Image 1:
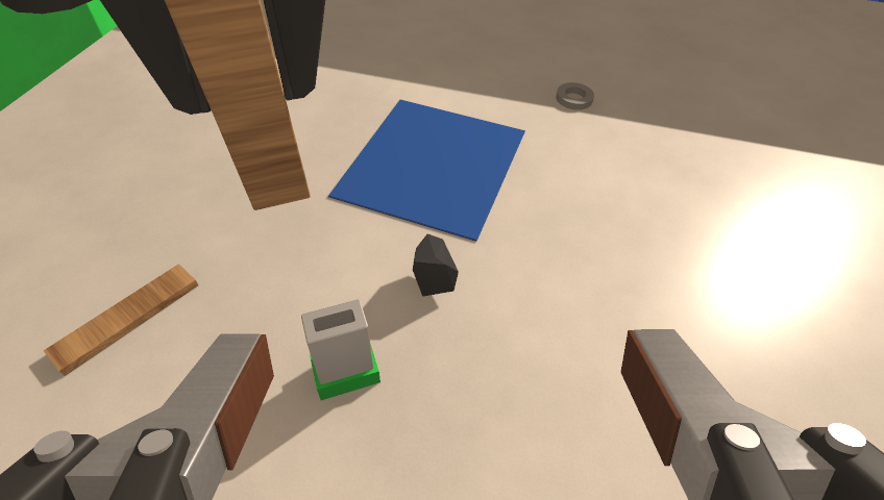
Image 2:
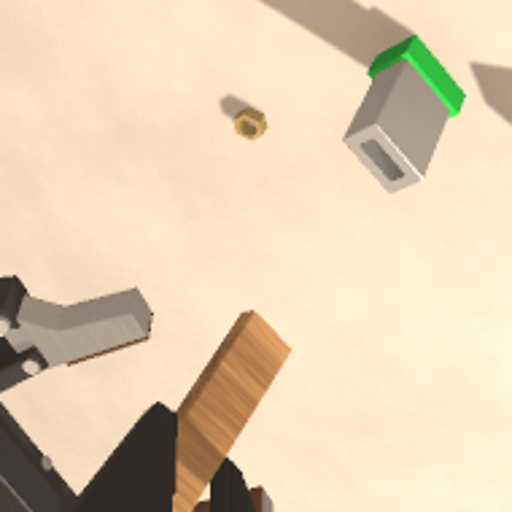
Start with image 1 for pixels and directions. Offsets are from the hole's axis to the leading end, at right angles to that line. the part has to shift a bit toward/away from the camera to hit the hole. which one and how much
away, 4 mm
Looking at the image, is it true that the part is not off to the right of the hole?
Yes
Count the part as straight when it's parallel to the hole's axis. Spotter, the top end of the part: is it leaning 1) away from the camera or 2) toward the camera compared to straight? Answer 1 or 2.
2
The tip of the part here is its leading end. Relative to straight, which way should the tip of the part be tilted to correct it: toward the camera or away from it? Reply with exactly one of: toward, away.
toward
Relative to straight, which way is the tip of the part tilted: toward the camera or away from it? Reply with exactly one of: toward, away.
away
